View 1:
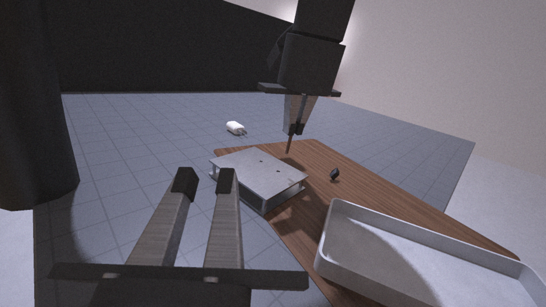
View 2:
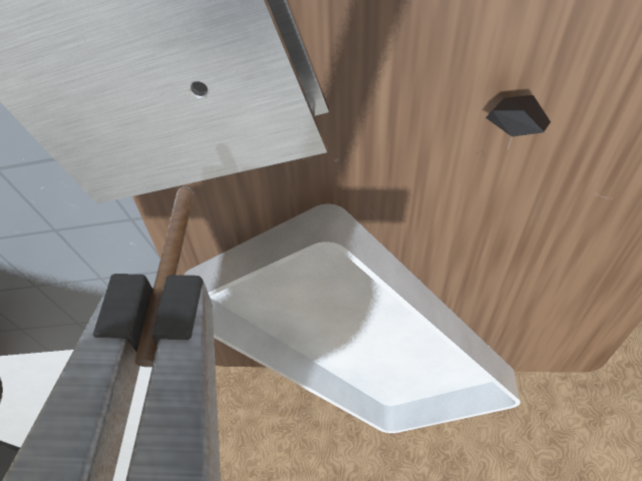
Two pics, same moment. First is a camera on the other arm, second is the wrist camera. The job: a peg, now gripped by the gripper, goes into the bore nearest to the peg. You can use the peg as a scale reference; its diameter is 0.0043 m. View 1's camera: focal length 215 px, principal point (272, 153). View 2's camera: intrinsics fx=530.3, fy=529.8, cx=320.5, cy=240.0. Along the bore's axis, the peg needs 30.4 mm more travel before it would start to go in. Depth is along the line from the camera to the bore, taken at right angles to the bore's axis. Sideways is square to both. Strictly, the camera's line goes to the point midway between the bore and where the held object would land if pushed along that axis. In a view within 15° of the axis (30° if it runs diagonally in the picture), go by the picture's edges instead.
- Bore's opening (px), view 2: (198, 89)
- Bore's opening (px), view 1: (278, 171)
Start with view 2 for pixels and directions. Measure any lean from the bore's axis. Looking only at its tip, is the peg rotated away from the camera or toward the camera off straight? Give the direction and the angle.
Toward the camera, 4°
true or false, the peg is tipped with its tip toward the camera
true
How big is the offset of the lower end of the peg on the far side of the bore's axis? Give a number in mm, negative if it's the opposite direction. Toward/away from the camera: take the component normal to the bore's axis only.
7.9
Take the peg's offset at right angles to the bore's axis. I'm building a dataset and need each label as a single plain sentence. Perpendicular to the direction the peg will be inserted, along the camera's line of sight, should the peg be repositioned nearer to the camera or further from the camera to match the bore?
It should be repositioned nearer to the camera.
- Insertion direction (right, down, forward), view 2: [0.04, -0.77, 0.63]
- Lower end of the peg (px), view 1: (286, 154)
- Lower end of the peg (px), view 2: (186, 188)
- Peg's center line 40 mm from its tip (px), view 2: (153, 329)
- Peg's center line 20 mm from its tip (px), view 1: (289, 139)
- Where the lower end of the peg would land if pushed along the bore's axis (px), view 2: (207, 115)
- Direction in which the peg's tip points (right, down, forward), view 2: [0.03, -0.82, 0.58]
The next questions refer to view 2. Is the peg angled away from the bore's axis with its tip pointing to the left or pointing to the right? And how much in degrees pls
Left, 2°
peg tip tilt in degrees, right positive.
-2
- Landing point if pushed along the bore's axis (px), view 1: (282, 174)
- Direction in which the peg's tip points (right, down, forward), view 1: [-0.19, 0.86, 0.47]
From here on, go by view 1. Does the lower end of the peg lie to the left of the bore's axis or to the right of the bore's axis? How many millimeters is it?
Right, 6.1 mm
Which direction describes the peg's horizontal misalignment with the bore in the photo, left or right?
Right
